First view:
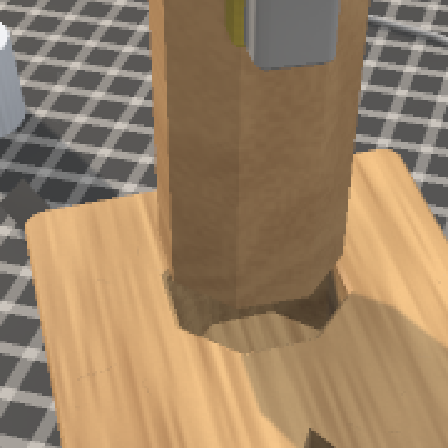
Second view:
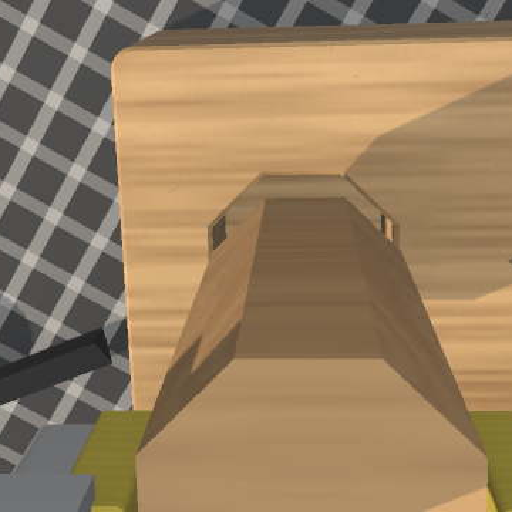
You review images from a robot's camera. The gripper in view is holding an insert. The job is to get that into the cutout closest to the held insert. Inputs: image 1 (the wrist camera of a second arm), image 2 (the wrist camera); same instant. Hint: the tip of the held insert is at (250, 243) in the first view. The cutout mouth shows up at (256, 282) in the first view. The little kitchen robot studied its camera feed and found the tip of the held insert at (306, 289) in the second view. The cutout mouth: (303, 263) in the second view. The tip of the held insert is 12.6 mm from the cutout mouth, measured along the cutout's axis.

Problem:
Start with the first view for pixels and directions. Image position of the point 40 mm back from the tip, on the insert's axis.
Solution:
(255, 85)

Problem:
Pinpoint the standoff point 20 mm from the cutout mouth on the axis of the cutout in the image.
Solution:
(253, 214)

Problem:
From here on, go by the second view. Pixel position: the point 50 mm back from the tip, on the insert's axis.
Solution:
(308, 398)

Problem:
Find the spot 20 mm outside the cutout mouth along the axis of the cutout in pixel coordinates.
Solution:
(303, 299)

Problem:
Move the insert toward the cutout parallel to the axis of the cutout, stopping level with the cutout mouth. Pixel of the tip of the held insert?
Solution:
(306, 267)

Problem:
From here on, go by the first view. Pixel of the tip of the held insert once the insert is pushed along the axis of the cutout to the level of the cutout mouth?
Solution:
(253, 285)

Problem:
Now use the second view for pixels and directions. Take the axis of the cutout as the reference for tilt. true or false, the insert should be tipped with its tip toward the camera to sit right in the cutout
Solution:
true

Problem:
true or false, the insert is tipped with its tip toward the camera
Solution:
false

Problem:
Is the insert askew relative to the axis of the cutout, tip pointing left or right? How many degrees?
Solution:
0.0°

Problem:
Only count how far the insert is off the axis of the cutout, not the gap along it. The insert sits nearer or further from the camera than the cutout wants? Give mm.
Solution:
Further, 1 mm.

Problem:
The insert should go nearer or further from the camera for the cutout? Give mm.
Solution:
Nearer, 1 mm.
